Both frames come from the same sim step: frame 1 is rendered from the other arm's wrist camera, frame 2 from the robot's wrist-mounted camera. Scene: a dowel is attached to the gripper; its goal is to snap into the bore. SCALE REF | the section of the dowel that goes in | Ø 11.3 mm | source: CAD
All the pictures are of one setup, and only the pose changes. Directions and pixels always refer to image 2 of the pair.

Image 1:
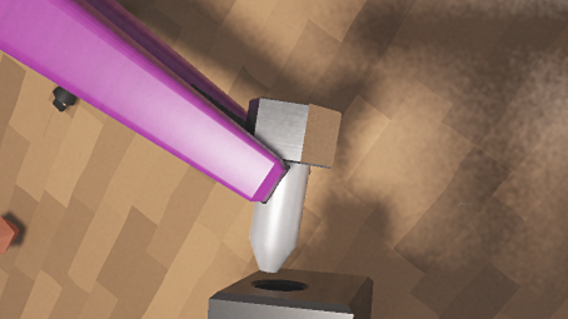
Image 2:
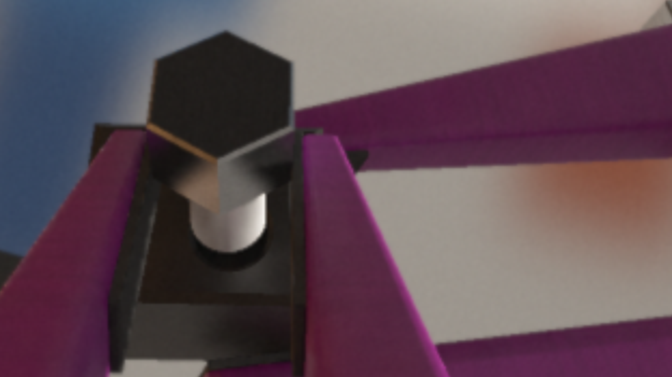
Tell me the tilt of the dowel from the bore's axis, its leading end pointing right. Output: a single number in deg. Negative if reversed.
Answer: 0
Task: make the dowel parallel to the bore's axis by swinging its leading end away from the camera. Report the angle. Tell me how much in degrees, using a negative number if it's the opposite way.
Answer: 6
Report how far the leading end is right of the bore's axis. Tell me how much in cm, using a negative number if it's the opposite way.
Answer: 0.0
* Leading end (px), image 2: (229, 239)

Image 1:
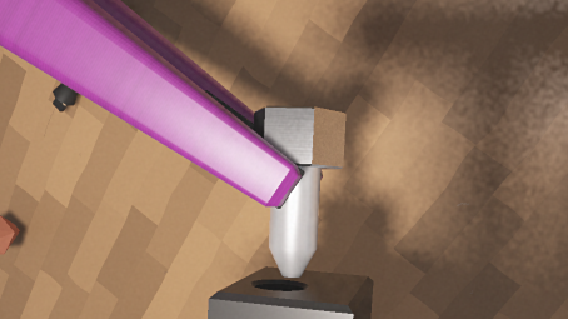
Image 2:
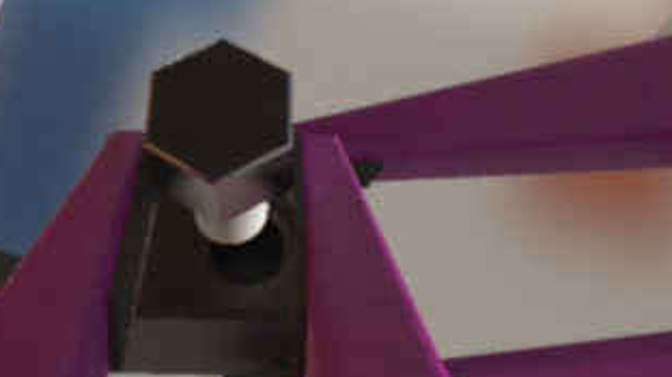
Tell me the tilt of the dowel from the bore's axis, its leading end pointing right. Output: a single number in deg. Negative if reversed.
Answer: 2
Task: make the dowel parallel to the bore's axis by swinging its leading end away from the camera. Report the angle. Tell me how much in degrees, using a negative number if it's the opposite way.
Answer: -1
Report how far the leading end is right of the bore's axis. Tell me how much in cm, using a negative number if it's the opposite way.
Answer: -0.2
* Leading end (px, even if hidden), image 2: (232, 225)

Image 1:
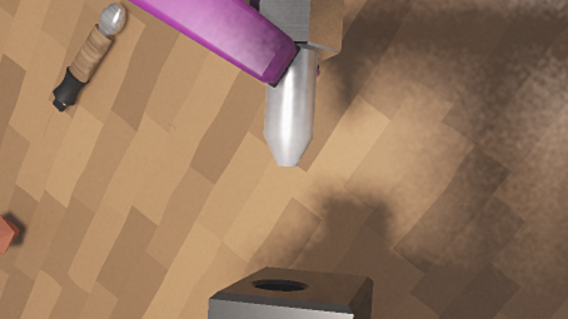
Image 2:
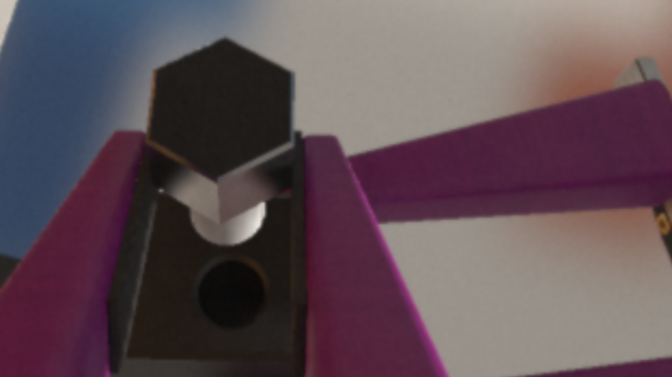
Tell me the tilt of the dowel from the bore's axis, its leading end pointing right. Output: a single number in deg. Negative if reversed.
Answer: 0
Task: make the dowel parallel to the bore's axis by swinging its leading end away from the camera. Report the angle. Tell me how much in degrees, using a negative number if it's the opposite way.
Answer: 0
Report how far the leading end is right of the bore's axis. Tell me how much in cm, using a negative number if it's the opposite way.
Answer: 0.0
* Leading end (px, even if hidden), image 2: (228, 227)

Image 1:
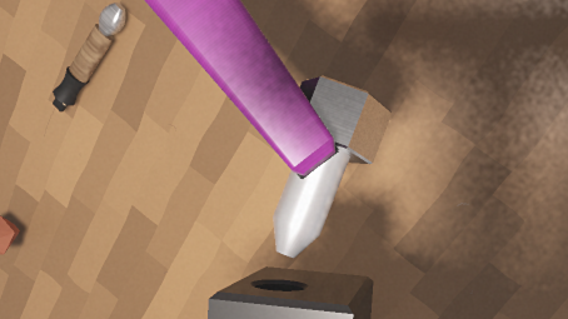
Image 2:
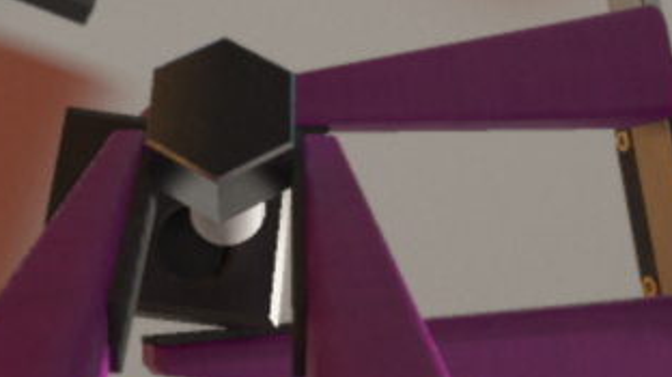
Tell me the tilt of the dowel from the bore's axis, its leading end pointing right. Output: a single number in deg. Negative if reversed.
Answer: 8
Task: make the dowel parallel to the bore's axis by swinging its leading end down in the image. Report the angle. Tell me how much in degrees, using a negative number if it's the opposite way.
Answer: -17
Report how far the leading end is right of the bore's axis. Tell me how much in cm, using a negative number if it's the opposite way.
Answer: 0.4
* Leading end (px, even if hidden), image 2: (228, 227)

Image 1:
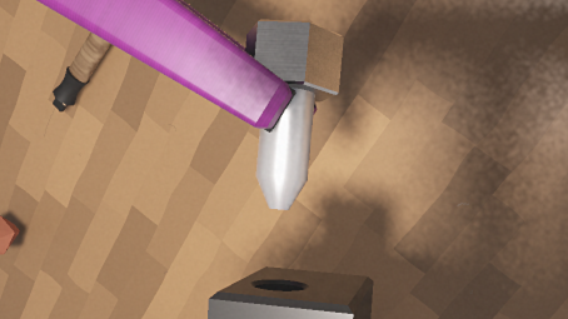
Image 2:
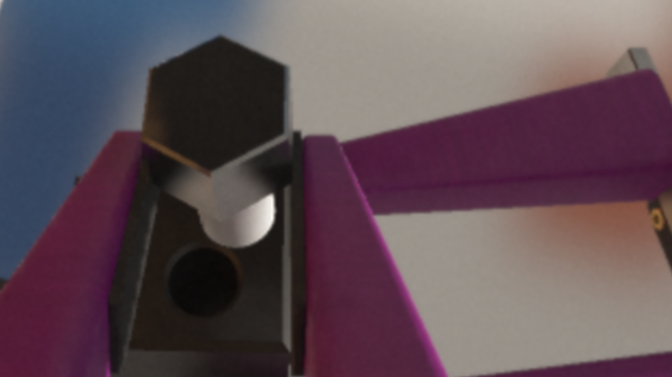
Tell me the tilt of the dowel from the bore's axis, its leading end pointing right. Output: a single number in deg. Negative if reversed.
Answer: 4
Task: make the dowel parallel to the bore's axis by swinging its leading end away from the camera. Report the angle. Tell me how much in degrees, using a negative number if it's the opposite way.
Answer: 1
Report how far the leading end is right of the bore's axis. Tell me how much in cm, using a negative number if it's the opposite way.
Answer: 0.7
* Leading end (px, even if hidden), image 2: (241, 231)
